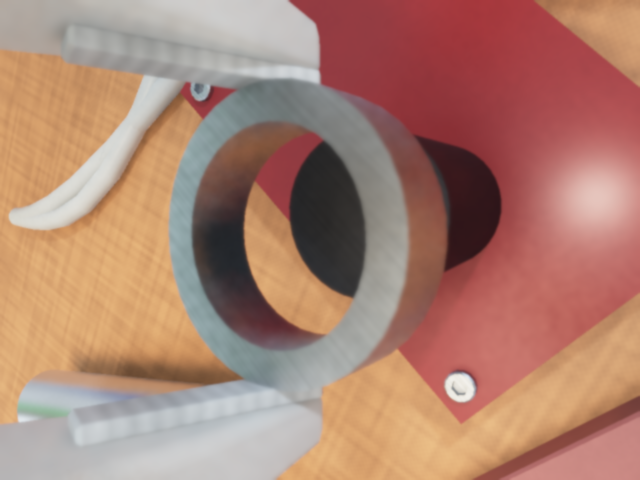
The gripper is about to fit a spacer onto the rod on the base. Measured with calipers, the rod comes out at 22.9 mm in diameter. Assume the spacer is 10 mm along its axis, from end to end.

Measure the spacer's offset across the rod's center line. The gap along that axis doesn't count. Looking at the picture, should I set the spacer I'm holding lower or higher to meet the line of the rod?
higher
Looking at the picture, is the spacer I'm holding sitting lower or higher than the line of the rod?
lower
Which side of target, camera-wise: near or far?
Far.
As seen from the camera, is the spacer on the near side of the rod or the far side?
far
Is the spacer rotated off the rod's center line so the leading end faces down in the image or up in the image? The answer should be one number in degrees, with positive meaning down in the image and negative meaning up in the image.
3
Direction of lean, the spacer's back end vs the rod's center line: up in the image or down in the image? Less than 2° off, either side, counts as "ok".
up
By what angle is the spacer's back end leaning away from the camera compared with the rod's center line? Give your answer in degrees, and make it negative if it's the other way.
6
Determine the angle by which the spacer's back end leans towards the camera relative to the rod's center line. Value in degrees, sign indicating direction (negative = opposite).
-6
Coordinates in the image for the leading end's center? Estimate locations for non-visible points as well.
[317, 233]
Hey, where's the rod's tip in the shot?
[362, 214]
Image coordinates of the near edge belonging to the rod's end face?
[448, 202]
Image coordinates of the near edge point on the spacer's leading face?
[447, 217]
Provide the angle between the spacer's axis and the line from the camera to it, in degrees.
36°
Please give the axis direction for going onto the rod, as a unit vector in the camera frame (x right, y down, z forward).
[0.49, -0.09, 0.87]
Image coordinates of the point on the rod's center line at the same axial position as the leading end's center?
[350, 215]
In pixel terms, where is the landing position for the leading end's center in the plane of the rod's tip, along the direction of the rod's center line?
[331, 231]
